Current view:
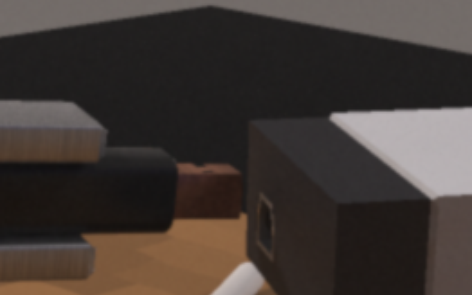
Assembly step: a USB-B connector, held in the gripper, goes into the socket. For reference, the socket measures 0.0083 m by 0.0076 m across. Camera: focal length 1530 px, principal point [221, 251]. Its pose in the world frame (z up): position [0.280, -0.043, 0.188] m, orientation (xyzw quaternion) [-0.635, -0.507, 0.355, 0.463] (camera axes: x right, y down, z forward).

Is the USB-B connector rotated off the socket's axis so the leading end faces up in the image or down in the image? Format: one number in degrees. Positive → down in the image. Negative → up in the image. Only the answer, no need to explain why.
2
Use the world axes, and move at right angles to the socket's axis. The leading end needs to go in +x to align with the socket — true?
yes
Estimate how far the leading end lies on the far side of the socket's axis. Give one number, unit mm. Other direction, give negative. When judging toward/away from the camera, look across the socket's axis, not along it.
4.0
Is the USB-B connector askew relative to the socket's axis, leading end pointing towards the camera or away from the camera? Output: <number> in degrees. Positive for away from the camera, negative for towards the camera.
11
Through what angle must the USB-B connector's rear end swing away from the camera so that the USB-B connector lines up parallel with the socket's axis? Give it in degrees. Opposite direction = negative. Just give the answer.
11
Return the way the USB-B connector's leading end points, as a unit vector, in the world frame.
[-0.16, 0.98, -0.09]
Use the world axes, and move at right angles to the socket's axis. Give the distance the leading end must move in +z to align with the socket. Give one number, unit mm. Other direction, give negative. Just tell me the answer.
-4.5
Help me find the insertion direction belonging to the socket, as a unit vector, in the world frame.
[0.00, 1.00, 0.00]
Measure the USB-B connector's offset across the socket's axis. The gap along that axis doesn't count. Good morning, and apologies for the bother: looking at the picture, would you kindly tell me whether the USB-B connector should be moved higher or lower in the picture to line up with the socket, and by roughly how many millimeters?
Lower, by 6.0 mm
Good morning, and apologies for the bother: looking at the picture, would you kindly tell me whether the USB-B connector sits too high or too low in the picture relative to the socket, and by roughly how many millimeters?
Too high, by 6.0 mm
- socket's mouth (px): [265, 225]
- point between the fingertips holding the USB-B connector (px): [87, 190]
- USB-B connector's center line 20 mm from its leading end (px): [118, 190]
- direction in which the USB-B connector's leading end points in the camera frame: [0.92, -0.02, 0.40]
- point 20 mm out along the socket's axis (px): [144, 232]
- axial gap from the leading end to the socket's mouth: 4.0 mm
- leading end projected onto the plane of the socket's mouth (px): [257, 189]
